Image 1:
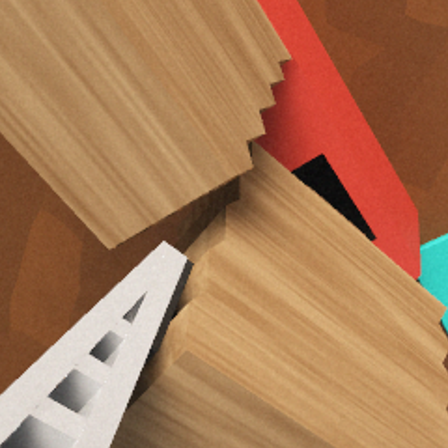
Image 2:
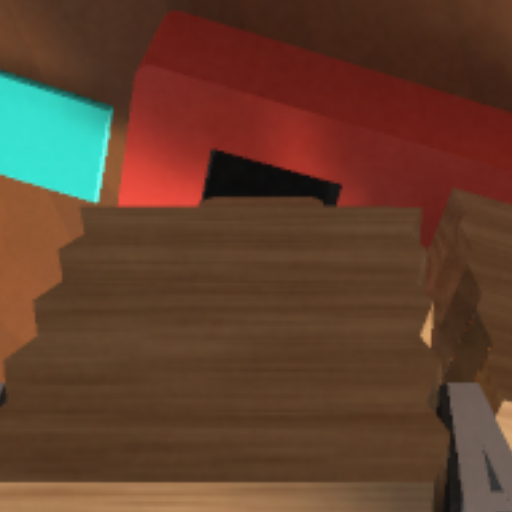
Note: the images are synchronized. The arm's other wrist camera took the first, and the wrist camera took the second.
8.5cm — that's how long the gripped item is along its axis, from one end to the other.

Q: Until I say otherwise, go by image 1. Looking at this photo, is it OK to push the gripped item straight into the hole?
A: No. Twist the gripped item 16° clockwise, as seen from its back end. Then push it straight in.
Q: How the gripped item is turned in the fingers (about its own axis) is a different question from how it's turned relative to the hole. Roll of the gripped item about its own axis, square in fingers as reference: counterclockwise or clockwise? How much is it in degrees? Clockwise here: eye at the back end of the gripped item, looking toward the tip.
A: 0°
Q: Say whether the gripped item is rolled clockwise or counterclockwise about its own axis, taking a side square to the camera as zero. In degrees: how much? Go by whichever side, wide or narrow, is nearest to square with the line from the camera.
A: 33° clockwise
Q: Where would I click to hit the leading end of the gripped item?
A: [324, 224]
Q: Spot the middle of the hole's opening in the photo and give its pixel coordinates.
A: [324, 211]
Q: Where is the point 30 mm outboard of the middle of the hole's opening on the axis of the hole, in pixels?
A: [314, 275]
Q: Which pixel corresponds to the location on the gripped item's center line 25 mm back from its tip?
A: [316, 279]
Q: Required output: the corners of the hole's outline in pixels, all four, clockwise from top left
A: [269, 183], [322, 152], [377, 238], [326, 264]
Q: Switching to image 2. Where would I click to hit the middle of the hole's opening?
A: [268, 203]
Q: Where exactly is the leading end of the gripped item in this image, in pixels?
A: [265, 220]
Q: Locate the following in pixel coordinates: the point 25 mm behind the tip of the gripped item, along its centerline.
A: [254, 290]
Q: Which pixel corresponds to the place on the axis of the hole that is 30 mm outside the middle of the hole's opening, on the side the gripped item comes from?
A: [256, 284]
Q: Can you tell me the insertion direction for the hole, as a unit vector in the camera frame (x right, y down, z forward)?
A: [0.00, -0.67, 0.74]
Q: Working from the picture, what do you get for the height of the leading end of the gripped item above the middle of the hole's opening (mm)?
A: 6.6
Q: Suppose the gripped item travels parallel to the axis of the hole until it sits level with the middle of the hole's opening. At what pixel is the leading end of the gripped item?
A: [267, 204]
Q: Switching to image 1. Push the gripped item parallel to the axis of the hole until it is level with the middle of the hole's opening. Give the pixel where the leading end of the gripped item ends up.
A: [326, 211]
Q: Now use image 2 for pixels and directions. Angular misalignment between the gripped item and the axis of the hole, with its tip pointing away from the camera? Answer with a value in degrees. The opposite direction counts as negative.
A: 0
